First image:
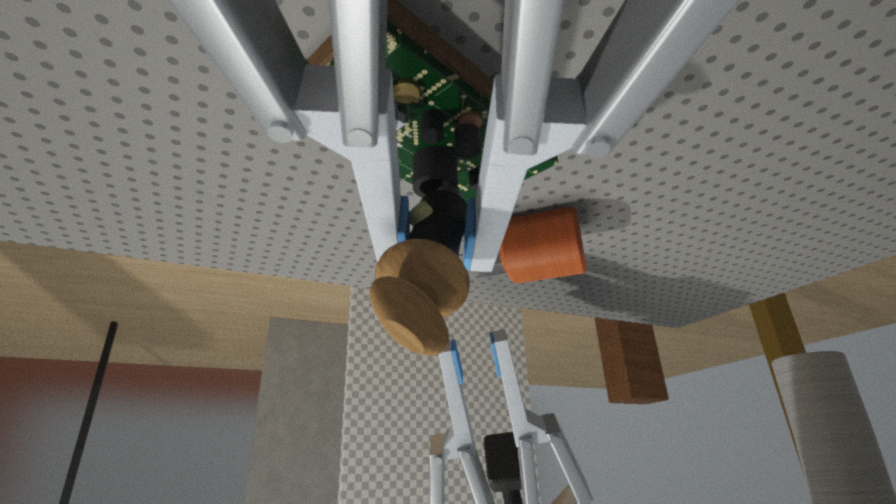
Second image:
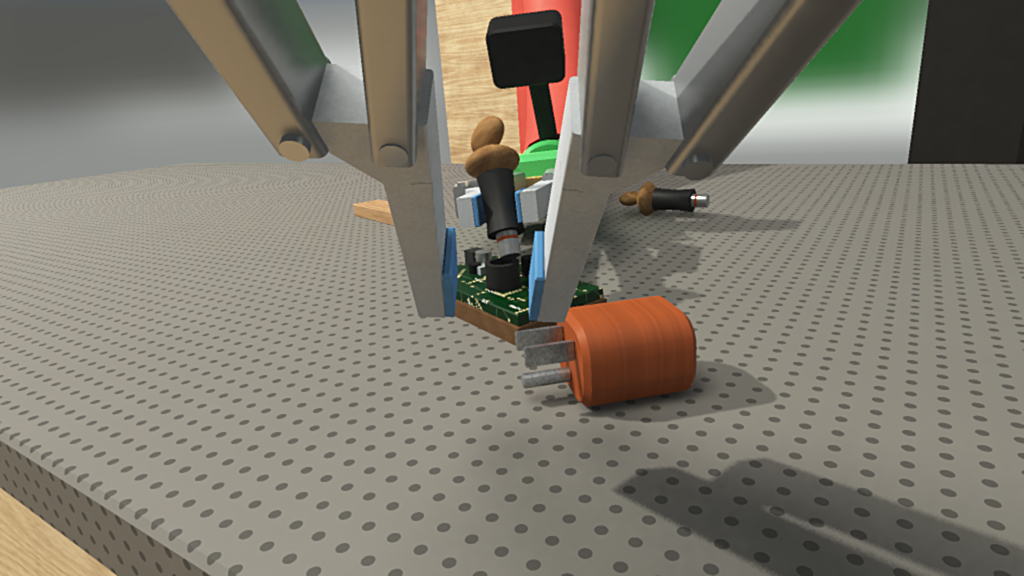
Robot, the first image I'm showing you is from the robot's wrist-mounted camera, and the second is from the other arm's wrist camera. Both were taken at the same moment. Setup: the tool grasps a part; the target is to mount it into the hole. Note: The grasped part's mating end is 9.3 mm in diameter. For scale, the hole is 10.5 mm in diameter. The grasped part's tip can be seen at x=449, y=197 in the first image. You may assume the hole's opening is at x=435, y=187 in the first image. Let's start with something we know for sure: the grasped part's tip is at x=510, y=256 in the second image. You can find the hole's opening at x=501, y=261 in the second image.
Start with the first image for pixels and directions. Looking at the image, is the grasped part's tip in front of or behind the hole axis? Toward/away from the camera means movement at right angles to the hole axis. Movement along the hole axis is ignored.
Behind
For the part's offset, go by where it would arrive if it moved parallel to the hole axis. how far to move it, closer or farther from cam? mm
closer, 2 mm
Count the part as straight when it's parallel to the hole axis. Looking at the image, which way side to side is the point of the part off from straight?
Right
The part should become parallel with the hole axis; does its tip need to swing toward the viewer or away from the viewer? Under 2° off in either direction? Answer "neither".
Toward
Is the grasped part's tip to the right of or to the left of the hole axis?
Right
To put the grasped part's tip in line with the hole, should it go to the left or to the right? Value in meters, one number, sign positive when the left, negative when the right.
0.004
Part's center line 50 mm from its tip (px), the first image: x=416, y=298
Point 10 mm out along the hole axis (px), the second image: x=499, y=239
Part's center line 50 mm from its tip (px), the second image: x=489, y=149
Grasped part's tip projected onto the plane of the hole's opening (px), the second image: x=511, y=262
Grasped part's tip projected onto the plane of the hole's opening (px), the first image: x=448, y=190
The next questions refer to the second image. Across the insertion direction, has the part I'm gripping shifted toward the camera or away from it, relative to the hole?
It has shifted toward the camera.
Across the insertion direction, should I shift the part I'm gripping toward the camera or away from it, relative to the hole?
I should shift it away from the camera.
